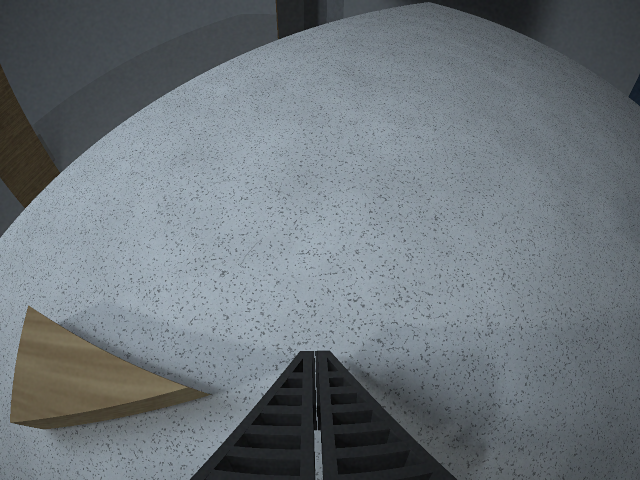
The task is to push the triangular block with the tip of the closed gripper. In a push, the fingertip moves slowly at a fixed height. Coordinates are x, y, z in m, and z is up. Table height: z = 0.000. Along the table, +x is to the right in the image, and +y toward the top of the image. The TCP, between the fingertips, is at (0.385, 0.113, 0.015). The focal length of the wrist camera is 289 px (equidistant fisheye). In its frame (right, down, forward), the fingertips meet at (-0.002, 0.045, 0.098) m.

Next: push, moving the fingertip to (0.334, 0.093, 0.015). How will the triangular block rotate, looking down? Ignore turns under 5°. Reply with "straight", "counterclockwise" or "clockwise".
straight
